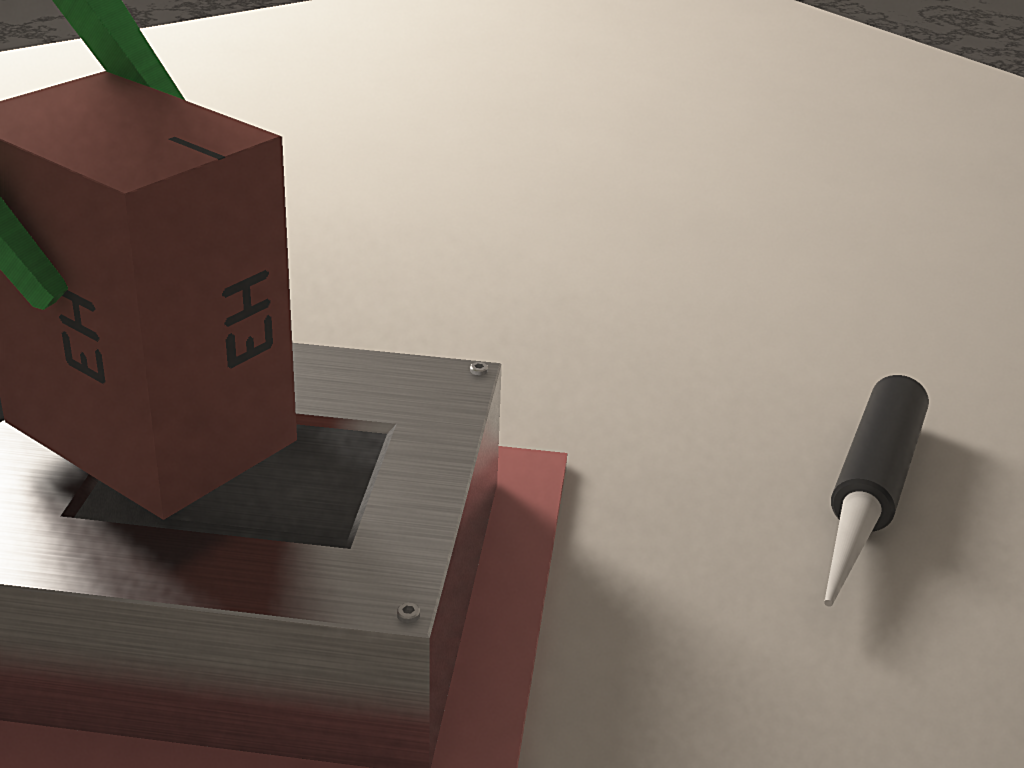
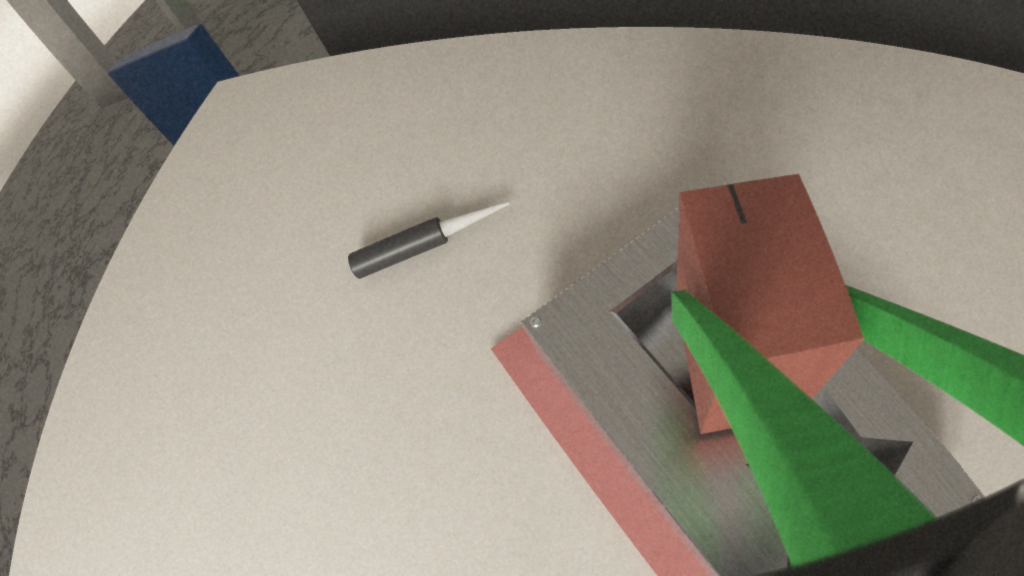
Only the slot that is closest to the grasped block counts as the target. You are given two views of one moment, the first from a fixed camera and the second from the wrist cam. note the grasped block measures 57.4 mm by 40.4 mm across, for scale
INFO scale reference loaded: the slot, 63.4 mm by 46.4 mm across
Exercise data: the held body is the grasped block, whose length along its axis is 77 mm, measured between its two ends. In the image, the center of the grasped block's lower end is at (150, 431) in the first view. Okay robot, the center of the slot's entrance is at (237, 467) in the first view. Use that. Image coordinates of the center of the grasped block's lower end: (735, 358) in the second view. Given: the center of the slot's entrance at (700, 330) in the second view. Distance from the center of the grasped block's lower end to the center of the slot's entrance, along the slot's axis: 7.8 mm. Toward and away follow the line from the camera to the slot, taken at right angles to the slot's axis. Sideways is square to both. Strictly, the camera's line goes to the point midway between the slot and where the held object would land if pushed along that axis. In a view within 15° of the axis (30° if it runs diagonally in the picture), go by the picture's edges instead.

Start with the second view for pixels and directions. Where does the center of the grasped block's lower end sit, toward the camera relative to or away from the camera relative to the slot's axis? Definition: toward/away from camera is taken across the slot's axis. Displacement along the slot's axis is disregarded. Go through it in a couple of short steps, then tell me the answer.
The second view: bottom at (735, 358), slot at (700, 330)
The first view: bottom at (150, 431), slot at (237, 467)
Let g be the gap along the axis, d the offset away from the second view's camera, and s the offset to the right in the second view
s ≈ 17.7 mm
In the second view it looks -8.3 mm out along the axis: 0.41 g + 0.91 d - 0.09 s = -8.3
In the first view it looks 10.6 mm out along the axis: 0.81 g - 0.57 d - 0.12 s = 10.6
Solving: g = 8.0 mm, d = -11.0 mm
So: toward
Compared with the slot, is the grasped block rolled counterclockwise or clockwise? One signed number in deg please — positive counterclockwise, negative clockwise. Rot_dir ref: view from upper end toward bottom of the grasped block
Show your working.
Across its bottom, its midline runs from (688, 366) to (780, 349)
Matched to the slot, that would run from (699, 388) to (768, 328)
So it's rolled about 30° clockwise
So: -30
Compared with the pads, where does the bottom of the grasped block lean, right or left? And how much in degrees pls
right, 9°
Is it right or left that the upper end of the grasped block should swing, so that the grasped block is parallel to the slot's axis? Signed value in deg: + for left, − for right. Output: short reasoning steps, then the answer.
Bottom at (735, 358)
50 mm back along its center line: (754, 303)
If it were straight, that would be at (756, 303)
The difference has a component of 1.6 px left
At about 2.97 px/mm, that's 1.6 / 2.97 = 0.5 mm
Its upper end leans asin(0.5 / 50) = 1° that way, so its bottom points right
So: -1
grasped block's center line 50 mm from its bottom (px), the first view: (128, 243)
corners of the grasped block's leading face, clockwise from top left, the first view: (5, 423), (140, 357), (297, 440), (163, 520)
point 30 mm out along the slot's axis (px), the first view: (228, 361)
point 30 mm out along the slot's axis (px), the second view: (707, 299)
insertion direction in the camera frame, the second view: [0.23, 0.47, 0.85]
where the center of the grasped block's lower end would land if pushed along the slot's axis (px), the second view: (732, 364)
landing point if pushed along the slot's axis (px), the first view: (154, 458)
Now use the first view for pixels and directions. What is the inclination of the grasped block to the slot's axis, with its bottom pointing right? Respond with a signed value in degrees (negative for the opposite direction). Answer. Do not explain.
-1
